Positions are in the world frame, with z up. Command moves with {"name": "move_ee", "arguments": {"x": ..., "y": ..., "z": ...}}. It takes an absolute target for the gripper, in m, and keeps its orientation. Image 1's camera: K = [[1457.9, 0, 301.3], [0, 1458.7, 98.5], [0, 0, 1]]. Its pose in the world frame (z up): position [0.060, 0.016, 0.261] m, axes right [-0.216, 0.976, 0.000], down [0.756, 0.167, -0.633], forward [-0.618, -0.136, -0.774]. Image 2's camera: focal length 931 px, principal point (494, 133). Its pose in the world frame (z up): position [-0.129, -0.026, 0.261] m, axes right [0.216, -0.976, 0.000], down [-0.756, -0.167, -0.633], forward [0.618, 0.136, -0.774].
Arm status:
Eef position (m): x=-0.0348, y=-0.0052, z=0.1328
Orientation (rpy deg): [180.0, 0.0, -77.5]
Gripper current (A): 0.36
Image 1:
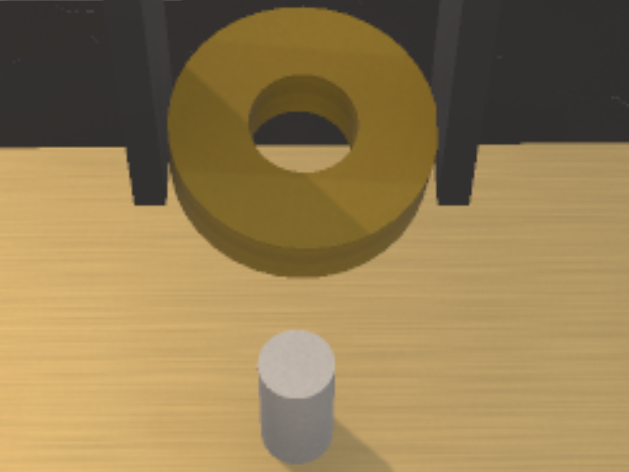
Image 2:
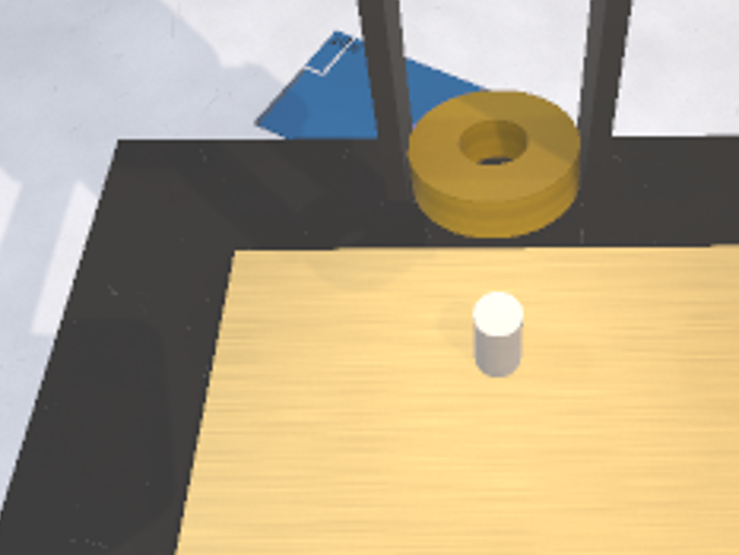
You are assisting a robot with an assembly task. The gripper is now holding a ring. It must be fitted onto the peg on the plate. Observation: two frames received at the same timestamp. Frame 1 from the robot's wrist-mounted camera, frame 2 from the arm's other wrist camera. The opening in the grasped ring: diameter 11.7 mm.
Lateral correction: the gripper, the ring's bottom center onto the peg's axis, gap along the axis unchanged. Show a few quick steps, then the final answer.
Now at x=-0.0348, y=-0.0052, z=0.1328
Move by x=-0.0004, y=-0.0006, z=0.0000
x: -0.0348 - 0.0004 = -0.0352
y: -0.0052 - 0.0006 = -0.0058
z: 0.1328 + 0.0000 = 0.1328
Answer: {"name": "move_ee", "arguments": {"x": -0.0352, "y": -0.0058, "z": 0.1328}}
